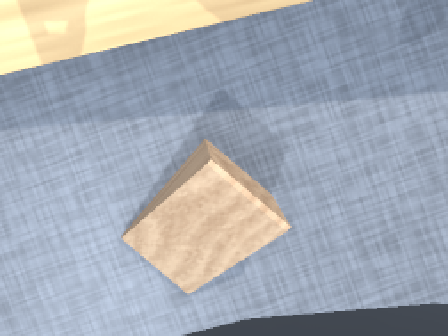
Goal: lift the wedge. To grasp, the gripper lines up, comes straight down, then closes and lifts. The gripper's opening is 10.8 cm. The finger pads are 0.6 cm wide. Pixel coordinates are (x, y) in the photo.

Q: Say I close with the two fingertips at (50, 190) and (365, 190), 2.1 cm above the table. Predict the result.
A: It slips out of the fingers as they lift.
